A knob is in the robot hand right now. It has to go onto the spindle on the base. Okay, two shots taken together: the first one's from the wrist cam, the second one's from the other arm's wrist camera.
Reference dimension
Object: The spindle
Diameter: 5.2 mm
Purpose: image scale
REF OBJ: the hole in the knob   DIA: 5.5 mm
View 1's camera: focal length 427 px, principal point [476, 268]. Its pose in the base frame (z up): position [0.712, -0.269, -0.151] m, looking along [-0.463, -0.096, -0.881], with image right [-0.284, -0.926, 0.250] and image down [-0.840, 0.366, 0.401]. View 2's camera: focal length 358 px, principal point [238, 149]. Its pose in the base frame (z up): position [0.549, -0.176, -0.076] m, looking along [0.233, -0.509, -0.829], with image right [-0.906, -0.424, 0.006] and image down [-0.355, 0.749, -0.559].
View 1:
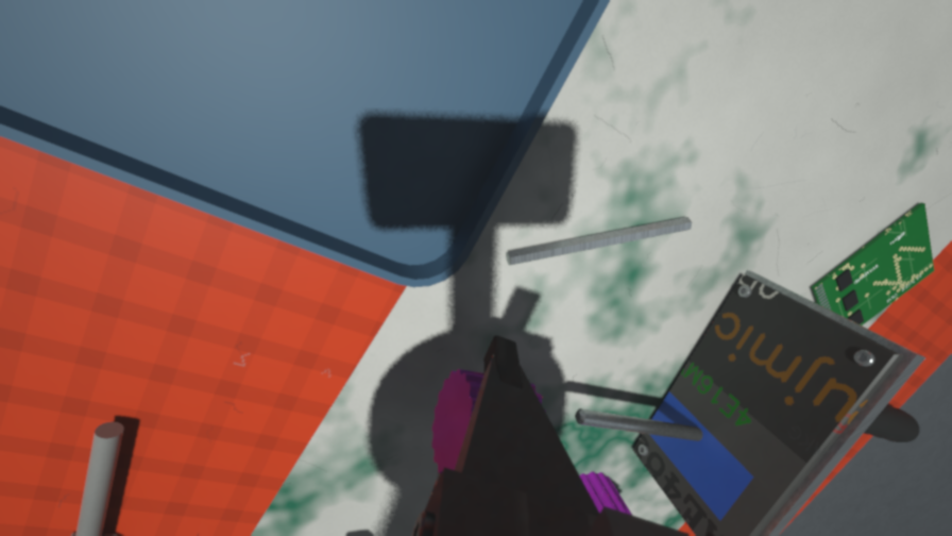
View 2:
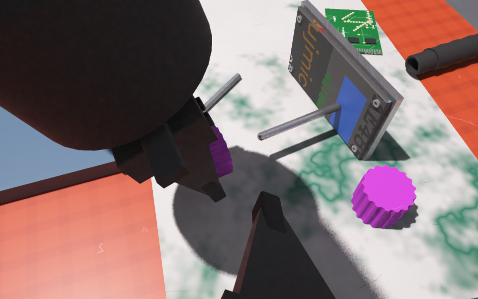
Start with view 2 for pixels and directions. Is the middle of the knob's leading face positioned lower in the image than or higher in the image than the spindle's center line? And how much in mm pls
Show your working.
Leading end at [222, 148], spindle at [258, 137]
Gap along the axis ≈ 24.7 mm
Pushed straight on, it lands at [260, 133]
Its miss has a component of 2.7 px up in the image
Scale that way ≈ 1.68 px/mm
Offset = 2.7 / 1.68 = 1.6 mm
Final answer: Higher, 1.6 mm
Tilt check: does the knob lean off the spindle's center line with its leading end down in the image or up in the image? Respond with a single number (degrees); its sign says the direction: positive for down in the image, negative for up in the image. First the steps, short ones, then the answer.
Leading end at [222, 148]
10 mm back along its center line: [205, 154]
If it were straight, that would be at [205, 154]
The difference has a component of 0.1 px down in the image
At about 1.79 px/mm, that's 0.1 / 1.79 = 0.1 mm
Its back end leans asin(0.1 / 10) = 1° that way, so its leading end points up in the image
Final answer: -1
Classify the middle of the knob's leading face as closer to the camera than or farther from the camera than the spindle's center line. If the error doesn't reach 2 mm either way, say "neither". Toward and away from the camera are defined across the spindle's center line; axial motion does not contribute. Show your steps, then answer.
View 2: leading end at [222, 148], spindle at [258, 137]
View 1: leading end at [519, 428], spindle at [577, 416]
Let g be the gap along the axis, d the offset away from view 2's camera, and s the offset downward in view 2
s ≈ -1.6 mm
In view 2 it looks 21.3 mm out along the axis: 0.95 g + 0.31 d = 21.3
In view 1 it looks 6.3 mm across the axis (down is positive): -0.93 d + 0.35 s = 6.3
Solving: g = 24.8 mm, d = -7.4 mm
Final answer: Closer
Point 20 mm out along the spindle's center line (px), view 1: [528, 408]
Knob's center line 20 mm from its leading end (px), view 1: [460, 422]
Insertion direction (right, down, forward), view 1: [0.90, 0.25, 0.37]
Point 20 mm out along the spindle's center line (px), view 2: [228, 149]
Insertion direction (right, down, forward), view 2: [0.90, -0.36, 0.25]
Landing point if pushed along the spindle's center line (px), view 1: [584, 437]
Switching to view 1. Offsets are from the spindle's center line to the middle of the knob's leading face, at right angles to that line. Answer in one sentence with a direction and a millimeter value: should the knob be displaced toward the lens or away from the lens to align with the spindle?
It should be displaced 3.9 mm away from the lens.
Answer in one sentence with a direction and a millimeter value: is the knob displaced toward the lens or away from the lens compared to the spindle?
It is displaced 3.9 mm toward the lens.
